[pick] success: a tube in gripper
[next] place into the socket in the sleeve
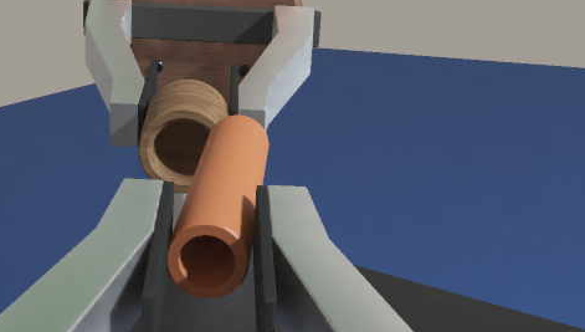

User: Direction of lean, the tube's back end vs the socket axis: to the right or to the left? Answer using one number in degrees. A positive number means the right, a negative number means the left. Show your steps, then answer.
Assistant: Tip at (238, 144)
50 mm back along its center line: (214, 231)
If it were straight, that would be at (238, 245)
The difference has a component of 25.1 px to the left
At about 5.64 px/mm, that's 25.1 / 5.64 = 4.5 mm
Its back end leans asin(4.5 / 50) = 5° that way, so its tip points to the right
So: -5
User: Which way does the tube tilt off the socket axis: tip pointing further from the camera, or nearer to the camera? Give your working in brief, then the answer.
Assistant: Tip at (238, 144)
50 mm back along its center line: (214, 231)
If it were straight, that would be at (238, 245)
The difference has a component of 11.3 px nearer to the camera
At about 5.08 px/mm, that's 11.3 / 5.08 = 2.2 mm
Its back end leans asin(2.2 / 50) = 3° that way, so its tip points further from the camera
So: further
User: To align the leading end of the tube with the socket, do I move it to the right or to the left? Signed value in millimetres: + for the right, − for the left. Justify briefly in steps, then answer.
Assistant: Tip at (238, 144), socket at (183, 152)
Gap along the axis ≈ 13.5 mm
Pushed straight in, it lands at (238, 124)
Its miss has a component of 52.4 px to the right
Scale that way ≈ 4.12 px/mm
Offset = 52.4 / 4.12 = 12.7 mm
So: -12.7
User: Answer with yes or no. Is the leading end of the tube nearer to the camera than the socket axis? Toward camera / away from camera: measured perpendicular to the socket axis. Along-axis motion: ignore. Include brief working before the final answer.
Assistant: Tip at (238, 144), socket at (183, 152)
Gap along the axis ≈ 13.5 mm
Pushed straight in, it lands at (238, 124)
Its miss has a component of 31.6 px nearer to the camera
Scale that way ≈ 3.86 px/mm
Offset = 31.6 / 3.86 = 8.2 mm
So: yes
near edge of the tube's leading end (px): (240, 115)
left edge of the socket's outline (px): (152, 149)
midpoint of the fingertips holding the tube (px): (214, 213)
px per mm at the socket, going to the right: 4.1
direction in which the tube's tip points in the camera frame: [0.08, -0.29, 0.95]
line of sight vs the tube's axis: 19°
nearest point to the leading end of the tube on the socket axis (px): (180, 173)
